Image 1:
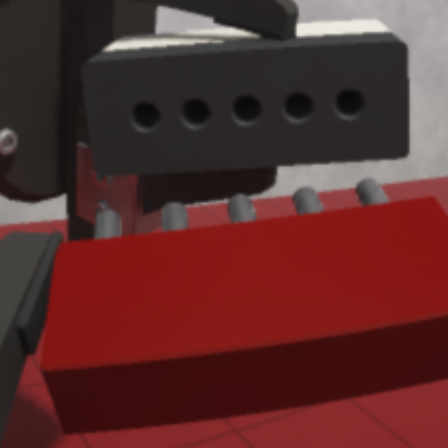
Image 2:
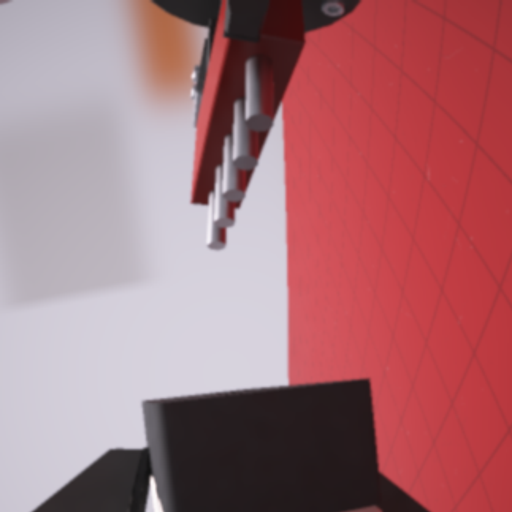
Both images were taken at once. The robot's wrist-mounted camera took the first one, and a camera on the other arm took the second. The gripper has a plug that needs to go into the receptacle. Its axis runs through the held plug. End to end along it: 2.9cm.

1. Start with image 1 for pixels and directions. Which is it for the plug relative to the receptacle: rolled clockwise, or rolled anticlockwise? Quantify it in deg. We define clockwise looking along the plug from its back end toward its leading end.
0 degrees
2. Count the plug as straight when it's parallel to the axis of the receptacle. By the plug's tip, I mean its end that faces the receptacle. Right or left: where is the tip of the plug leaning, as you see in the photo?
left
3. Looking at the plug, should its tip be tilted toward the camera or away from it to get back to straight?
away
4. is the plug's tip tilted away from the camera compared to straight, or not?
no
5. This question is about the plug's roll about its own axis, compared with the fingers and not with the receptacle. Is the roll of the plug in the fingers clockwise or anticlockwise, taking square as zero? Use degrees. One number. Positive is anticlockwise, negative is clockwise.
3
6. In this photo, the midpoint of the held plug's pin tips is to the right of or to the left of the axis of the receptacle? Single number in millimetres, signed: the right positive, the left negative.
1
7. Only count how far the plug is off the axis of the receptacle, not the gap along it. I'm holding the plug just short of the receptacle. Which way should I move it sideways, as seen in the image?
Left.
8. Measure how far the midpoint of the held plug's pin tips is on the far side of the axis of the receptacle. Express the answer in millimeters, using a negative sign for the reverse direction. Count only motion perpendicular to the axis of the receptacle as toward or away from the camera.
5
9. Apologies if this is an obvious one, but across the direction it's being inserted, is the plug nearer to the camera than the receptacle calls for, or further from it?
further
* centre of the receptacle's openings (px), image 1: [246, 110]
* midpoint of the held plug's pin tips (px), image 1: [239, 205]
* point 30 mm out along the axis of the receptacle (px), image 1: [236, 174]
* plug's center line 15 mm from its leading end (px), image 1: [259, 280]
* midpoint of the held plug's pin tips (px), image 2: [234, 195]
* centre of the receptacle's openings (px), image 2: [218, 393]
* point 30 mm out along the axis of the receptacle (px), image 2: [194, 175]
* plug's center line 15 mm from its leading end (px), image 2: [236, 114]
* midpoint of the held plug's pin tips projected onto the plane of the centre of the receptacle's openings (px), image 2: [257, 388]
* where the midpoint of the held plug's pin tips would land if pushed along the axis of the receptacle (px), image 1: [247, 142]
